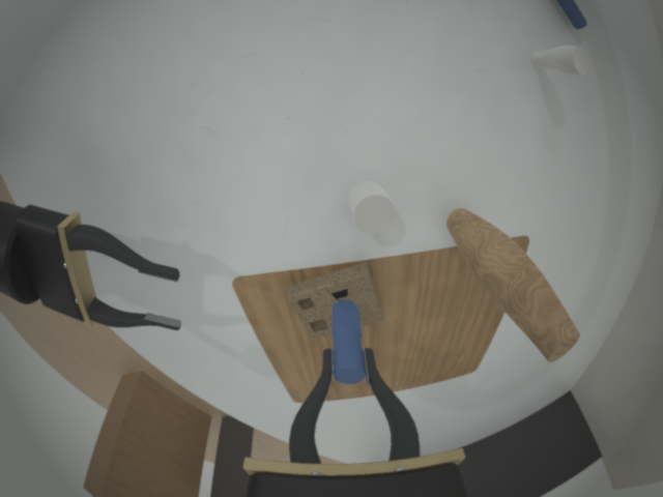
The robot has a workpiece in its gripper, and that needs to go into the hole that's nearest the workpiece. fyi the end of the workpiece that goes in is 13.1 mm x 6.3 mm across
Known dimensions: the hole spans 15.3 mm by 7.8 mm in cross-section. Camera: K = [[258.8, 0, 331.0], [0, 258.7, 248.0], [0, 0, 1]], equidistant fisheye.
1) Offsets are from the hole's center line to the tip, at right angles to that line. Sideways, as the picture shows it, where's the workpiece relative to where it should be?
Too far right

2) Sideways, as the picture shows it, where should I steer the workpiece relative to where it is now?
Further left

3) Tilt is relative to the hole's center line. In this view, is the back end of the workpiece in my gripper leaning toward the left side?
Yes

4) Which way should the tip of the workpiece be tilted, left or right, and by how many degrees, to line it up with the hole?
Left, 2 degrees

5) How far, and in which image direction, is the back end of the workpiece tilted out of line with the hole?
2° to the left

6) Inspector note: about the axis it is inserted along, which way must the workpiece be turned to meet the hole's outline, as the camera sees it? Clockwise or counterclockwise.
counterclockwise

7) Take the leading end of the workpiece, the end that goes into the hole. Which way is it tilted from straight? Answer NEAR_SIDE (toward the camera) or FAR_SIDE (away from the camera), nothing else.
FAR_SIDE

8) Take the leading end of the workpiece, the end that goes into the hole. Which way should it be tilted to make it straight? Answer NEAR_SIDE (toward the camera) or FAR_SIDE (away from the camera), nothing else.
NEAR_SIDE

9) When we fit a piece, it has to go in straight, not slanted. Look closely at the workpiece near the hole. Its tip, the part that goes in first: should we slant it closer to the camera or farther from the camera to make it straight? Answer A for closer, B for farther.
A
